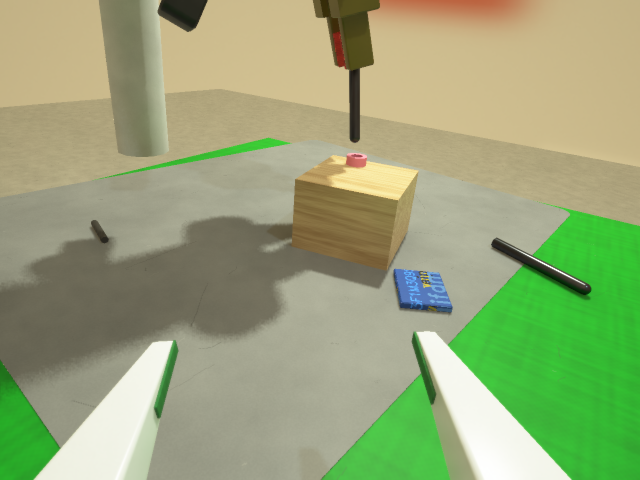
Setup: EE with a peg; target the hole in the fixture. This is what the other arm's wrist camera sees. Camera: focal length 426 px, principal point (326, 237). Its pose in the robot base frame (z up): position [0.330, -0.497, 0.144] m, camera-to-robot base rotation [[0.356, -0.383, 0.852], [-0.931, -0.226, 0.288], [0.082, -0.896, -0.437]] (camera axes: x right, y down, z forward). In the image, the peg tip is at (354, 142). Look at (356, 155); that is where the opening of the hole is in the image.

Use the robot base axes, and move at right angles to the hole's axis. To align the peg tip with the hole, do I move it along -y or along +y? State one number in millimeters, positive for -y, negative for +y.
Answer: +2.5
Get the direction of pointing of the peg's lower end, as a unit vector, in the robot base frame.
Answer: [-0.28, -0.21, -0.94]
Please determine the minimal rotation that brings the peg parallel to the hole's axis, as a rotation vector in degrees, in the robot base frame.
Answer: [12, -17, 0]
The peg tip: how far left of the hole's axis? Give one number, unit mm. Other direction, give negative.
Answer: +2.7
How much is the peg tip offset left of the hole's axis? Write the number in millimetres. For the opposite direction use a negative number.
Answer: +2.7
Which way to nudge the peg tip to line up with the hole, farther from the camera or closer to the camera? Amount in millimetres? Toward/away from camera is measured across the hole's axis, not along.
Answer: Can't tell exactly from this view: somewhere between 4.0 mm closer and 9.0 mm farther. A closer look or another angle would help.
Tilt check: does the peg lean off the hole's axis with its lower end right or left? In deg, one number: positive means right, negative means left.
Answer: +7
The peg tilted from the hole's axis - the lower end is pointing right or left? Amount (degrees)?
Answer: Right, 7°
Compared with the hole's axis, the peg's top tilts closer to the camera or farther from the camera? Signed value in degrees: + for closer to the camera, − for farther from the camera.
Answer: -19
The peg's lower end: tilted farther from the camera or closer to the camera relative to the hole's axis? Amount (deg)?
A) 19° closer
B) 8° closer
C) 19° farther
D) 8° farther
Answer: A
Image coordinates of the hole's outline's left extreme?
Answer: (351, 155)
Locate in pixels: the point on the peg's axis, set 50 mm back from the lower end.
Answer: (354, 75)
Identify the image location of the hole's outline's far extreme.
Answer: (357, 154)
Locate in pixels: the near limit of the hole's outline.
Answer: (356, 157)
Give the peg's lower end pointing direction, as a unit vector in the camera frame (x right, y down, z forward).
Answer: [0.01, 0.99, 0.11]
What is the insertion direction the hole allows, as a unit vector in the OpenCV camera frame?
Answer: [-0.08, 0.90, 0.44]
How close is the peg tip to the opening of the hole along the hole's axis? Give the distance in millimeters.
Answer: 10.1 mm
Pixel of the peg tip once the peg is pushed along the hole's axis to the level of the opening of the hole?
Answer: (353, 155)
